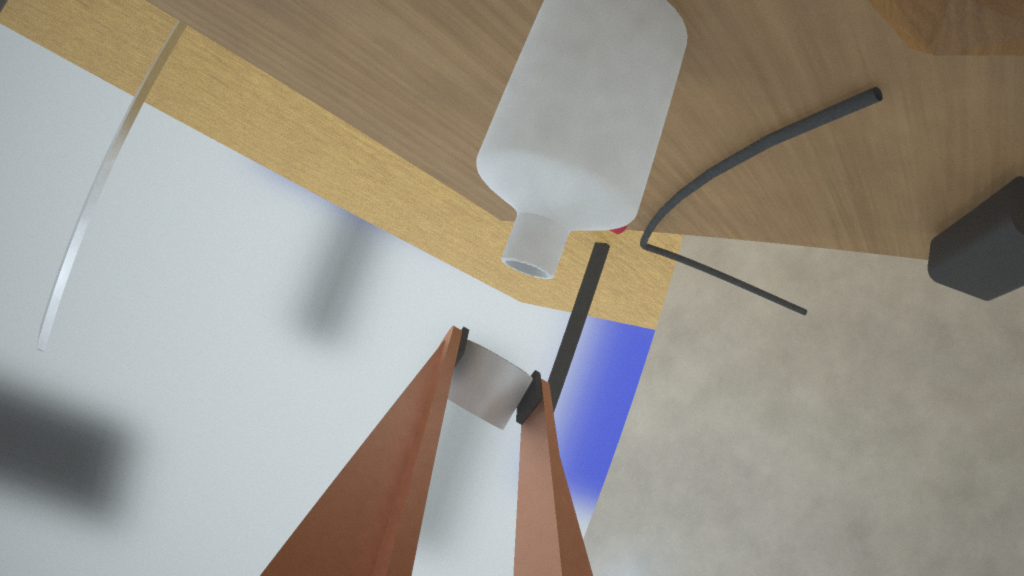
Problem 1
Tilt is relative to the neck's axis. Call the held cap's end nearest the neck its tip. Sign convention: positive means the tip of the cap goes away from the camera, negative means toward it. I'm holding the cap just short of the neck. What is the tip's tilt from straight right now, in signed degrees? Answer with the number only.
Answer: 2

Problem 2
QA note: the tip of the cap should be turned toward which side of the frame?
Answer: Left

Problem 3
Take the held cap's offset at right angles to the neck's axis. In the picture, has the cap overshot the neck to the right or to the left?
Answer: It has overshot to the right.

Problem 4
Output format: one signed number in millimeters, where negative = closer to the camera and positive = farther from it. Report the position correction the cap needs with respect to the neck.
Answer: 5
